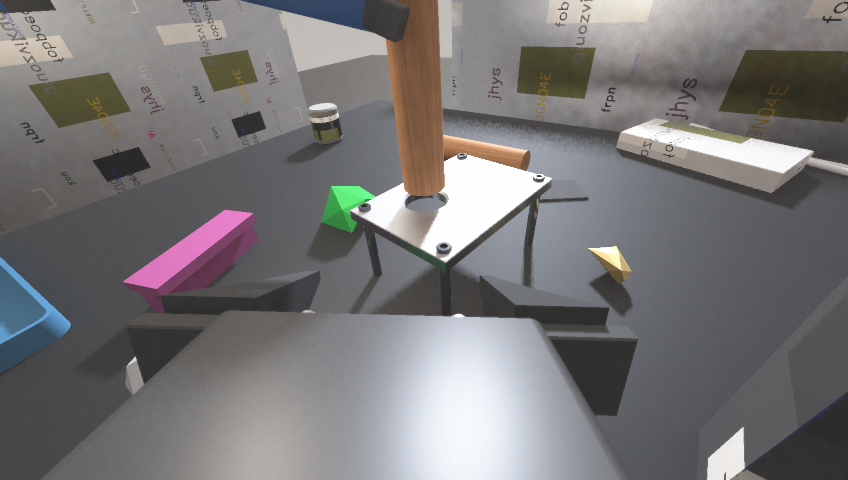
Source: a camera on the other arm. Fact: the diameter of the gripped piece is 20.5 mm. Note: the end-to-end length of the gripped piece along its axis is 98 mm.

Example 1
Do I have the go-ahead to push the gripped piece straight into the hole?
Yes. It's lined up and straight, so slide it straight in.
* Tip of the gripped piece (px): [424, 185]
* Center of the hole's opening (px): [425, 199]
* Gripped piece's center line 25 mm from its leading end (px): [420, 136]
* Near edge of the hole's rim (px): [426, 210]
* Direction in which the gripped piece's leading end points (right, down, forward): [0.07, 0.80, 0.60]
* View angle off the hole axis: 60°
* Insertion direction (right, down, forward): [0.06, 0.80, 0.60]
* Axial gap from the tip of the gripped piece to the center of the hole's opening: 8 mm
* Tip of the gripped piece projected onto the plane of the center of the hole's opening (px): [425, 199]
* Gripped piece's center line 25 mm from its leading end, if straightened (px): [420, 135]
